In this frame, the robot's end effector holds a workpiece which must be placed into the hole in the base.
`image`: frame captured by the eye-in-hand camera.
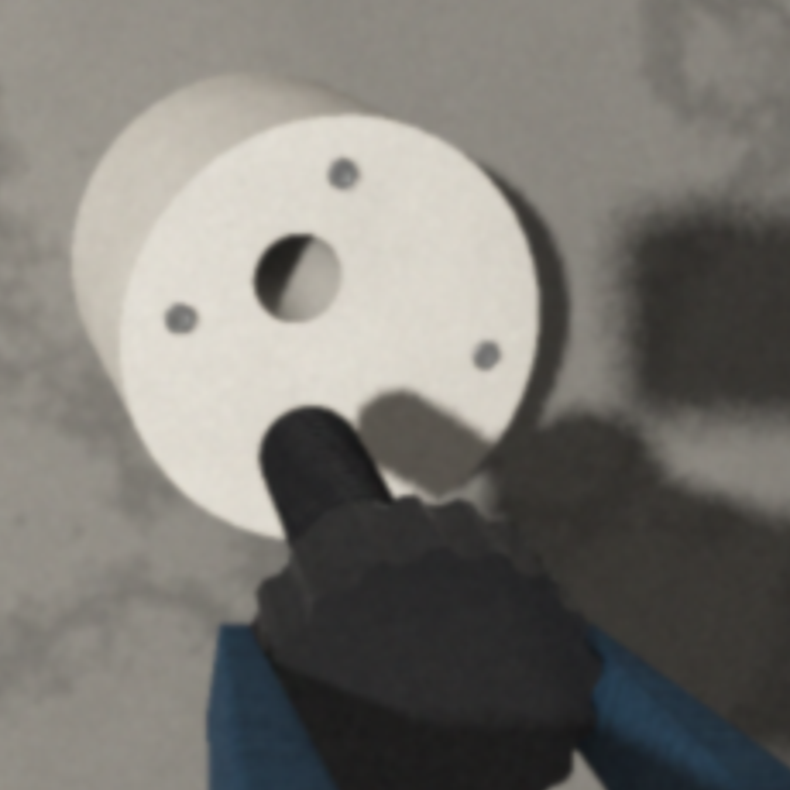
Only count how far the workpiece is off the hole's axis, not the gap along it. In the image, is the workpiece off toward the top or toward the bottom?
Bottom
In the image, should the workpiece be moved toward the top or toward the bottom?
Top
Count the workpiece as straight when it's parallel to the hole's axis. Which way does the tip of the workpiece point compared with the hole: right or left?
Right
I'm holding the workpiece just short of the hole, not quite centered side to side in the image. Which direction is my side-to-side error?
Leftward.
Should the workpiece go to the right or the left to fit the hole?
It should go to the right.
